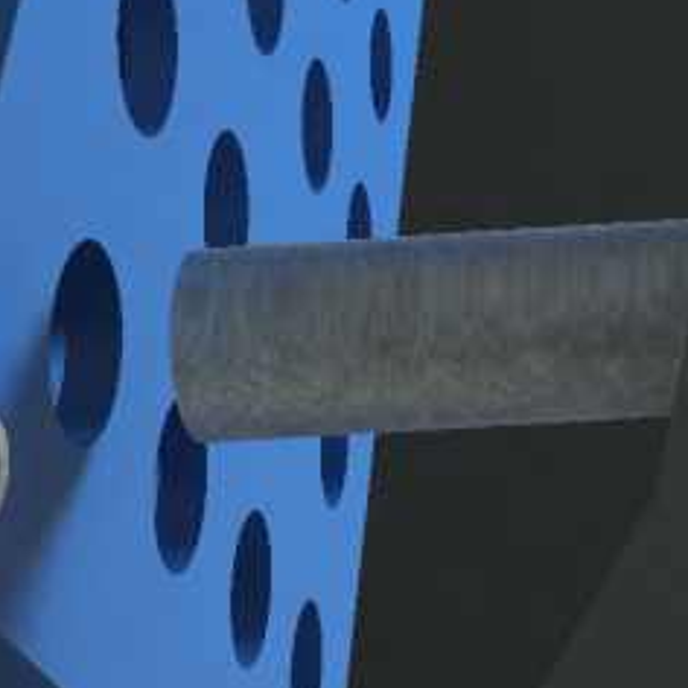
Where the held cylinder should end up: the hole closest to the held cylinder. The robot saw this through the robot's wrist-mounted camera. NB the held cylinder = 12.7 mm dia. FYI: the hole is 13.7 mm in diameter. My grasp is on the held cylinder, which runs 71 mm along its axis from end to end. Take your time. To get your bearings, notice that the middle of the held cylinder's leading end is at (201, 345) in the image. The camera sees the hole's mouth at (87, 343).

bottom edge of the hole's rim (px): (84, 449)
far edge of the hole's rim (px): (122, 343)
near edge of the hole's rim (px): (49, 343)
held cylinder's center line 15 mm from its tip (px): (430, 332)
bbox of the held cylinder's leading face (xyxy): [169, 249, 229, 443]
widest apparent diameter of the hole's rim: 210 px
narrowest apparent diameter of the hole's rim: 73 px
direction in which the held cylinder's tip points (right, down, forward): [-1.00, 0.06, 0.01]
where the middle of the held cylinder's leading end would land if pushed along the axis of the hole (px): (86, 345)
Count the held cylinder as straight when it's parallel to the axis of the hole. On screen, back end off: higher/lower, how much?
Higher, 3.4°
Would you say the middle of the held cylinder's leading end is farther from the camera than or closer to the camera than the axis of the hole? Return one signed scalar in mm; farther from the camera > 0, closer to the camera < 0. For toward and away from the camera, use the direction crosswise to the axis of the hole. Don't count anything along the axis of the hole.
-0.2
